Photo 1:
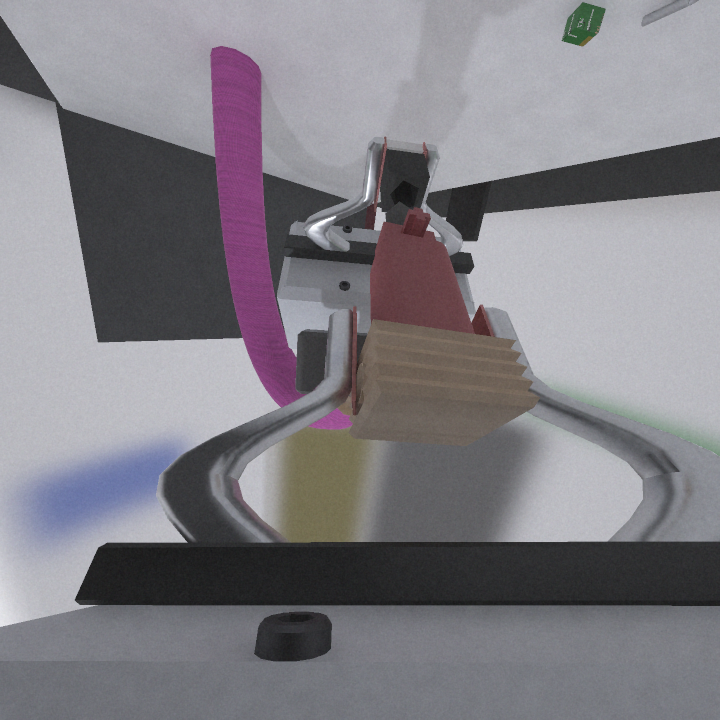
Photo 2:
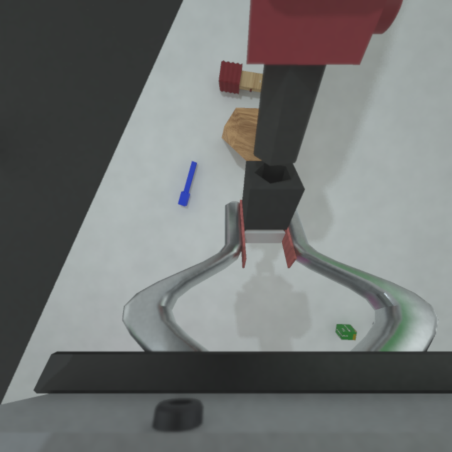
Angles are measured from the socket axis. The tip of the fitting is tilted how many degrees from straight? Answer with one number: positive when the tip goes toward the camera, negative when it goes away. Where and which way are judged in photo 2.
+3°
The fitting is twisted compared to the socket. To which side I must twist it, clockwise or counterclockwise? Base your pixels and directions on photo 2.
Counterclockwise
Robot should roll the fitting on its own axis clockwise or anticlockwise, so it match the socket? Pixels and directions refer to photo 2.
anticlockwise
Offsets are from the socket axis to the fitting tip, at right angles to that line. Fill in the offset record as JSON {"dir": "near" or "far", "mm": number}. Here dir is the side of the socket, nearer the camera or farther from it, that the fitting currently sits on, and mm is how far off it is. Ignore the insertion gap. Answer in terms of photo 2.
{"dir": "near", "mm": 3.6}
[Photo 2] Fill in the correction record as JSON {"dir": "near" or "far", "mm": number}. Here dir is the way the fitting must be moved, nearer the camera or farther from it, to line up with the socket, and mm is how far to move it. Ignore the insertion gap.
{"dir": "far", "mm": 3.6}
